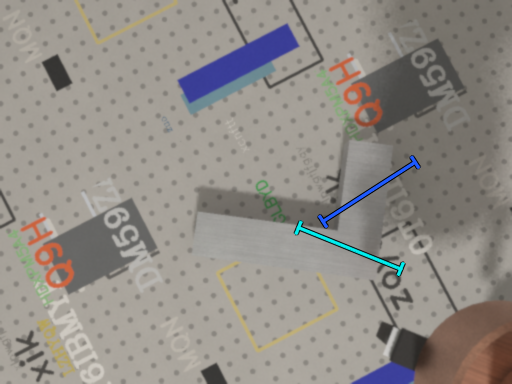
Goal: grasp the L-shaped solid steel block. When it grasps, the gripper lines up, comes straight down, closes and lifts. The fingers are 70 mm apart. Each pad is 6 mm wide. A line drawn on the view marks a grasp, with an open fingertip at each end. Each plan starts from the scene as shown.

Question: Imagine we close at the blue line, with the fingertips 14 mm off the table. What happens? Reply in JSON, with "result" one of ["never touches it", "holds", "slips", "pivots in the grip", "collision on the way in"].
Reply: {"result": "collision on the way in"}

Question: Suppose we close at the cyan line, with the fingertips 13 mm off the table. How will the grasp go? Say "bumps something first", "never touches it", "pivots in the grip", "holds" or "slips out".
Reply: bumps something first
